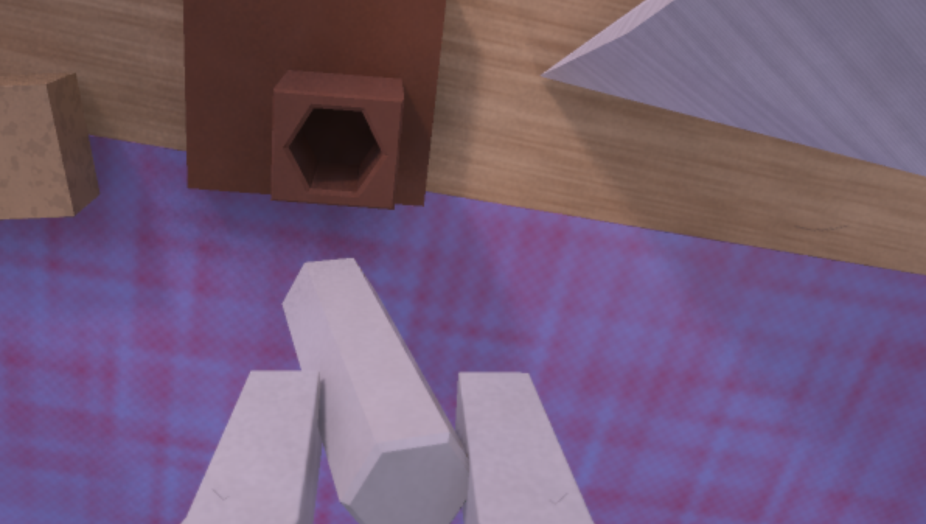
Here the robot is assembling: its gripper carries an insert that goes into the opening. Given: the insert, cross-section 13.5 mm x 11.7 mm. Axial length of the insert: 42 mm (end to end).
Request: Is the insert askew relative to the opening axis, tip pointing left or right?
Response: left
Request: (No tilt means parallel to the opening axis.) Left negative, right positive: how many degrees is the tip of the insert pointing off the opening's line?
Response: -14°
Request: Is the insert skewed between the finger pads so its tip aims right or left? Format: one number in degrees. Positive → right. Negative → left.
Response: -15
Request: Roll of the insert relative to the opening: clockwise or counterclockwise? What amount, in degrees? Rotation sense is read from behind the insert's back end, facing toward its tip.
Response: 5° counterclockwise
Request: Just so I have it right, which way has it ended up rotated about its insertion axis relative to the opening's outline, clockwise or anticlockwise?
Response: Anticlockwise
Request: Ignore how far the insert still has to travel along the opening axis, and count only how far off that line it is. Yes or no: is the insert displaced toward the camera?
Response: No
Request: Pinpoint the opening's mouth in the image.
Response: (335, 151)
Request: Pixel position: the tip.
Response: (329, 296)
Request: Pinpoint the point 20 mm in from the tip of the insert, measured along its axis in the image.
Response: (361, 370)
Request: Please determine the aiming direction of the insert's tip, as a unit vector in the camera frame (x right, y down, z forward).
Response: [-0.23, -0.40, 0.89]
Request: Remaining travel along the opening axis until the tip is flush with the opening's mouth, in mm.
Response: Unclear from nearly end-on: about 9 to 22 mm. A side view would settle it.
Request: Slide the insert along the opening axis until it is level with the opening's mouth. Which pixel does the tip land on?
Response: (335, 261)
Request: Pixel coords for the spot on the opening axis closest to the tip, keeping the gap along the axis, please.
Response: (329, 176)
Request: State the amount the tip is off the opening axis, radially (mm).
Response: 17.4
